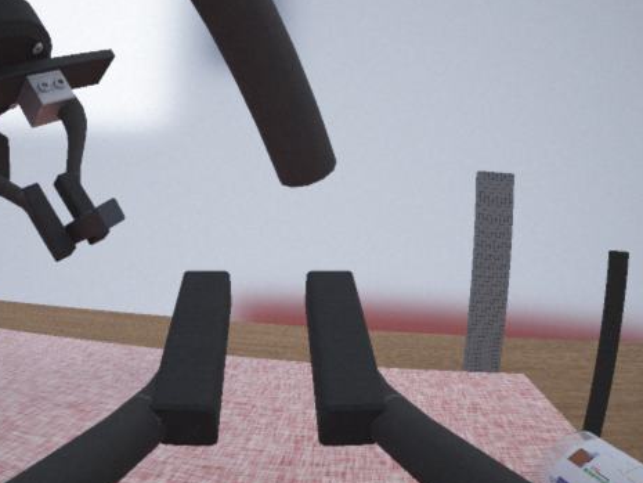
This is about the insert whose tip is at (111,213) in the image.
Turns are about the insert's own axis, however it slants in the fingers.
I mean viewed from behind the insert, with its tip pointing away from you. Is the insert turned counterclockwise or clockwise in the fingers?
Clockwise
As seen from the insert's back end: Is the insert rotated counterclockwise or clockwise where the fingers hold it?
Clockwise
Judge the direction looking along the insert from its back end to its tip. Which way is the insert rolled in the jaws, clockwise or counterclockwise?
Clockwise
